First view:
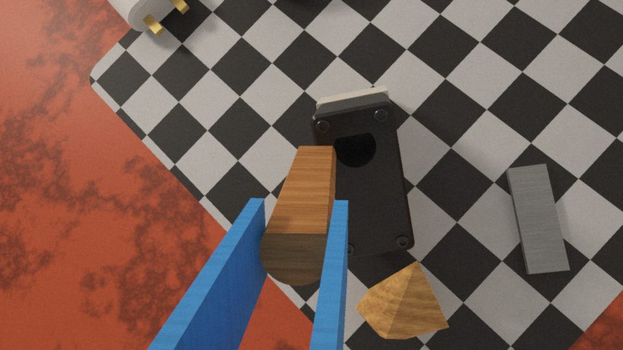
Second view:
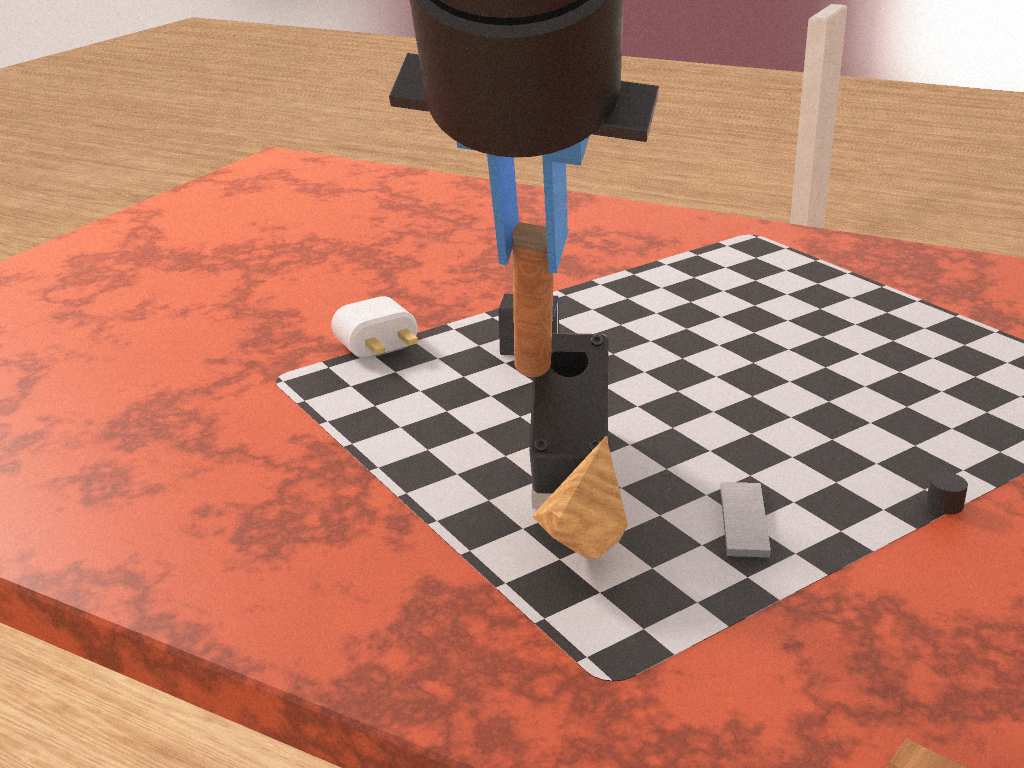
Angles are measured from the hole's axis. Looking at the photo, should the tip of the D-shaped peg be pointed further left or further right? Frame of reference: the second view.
It should be pointed further right.
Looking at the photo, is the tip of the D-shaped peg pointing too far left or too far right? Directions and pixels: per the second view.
It's pointing too far left.
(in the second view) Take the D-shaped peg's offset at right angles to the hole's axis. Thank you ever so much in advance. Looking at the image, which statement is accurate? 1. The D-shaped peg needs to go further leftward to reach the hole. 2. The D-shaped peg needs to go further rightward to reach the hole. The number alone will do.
2
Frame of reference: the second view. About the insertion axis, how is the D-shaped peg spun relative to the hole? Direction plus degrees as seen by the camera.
CW 11°
